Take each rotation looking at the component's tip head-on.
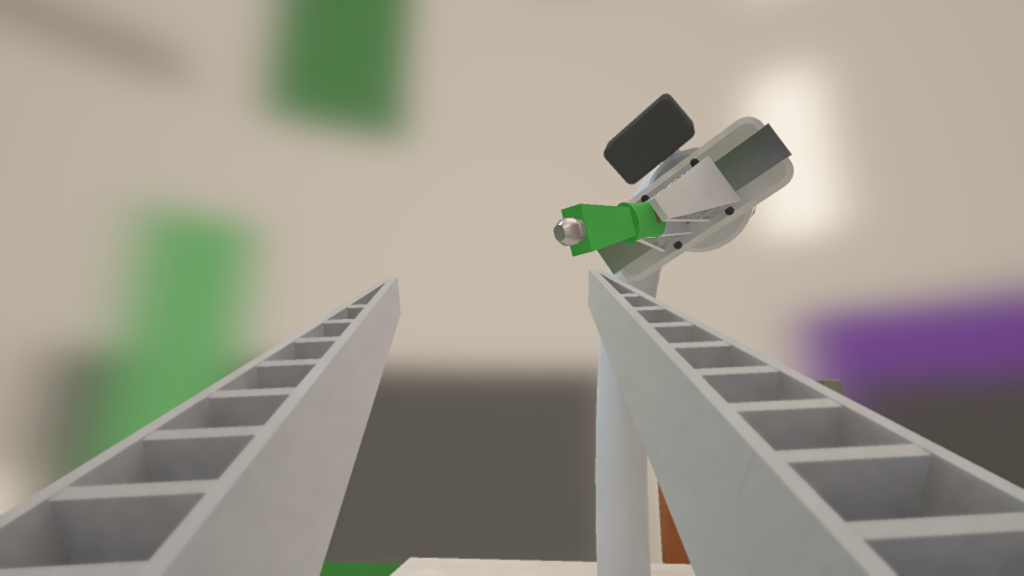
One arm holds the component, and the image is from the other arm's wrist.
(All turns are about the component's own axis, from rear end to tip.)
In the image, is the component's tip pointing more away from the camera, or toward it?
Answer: Toward

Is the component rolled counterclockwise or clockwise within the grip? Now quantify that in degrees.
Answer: Clockwise, 21°

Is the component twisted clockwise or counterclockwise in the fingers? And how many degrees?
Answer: Clockwise, 21°
